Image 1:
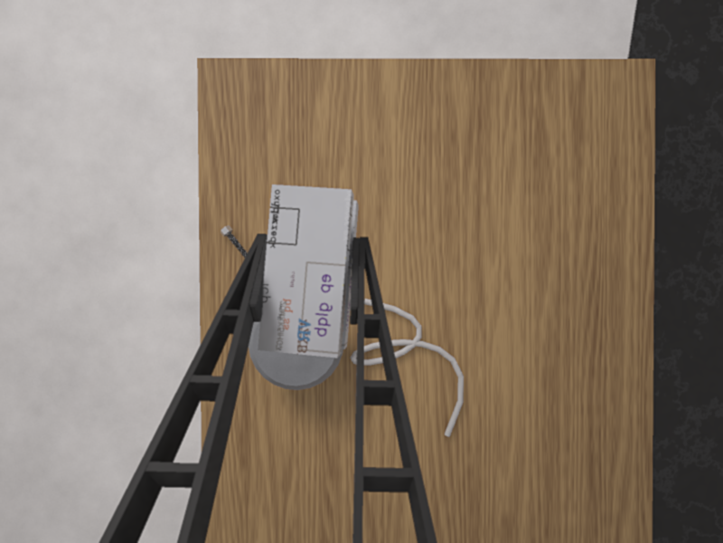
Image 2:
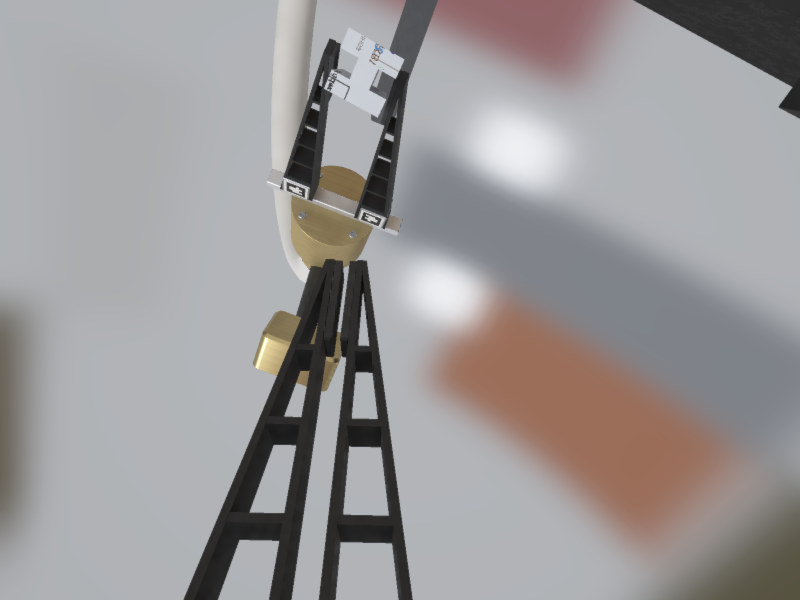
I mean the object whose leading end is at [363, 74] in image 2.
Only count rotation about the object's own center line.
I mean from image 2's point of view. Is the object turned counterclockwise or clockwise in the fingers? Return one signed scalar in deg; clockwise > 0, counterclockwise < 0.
5.6
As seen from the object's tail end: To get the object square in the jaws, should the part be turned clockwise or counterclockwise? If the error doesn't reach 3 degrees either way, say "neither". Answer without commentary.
Clockwise
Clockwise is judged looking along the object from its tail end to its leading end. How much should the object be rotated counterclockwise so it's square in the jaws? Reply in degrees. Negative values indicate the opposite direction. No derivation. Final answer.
-5.6
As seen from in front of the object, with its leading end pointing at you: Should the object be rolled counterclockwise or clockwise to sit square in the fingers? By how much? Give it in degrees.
5.6 degrees counterclockwise
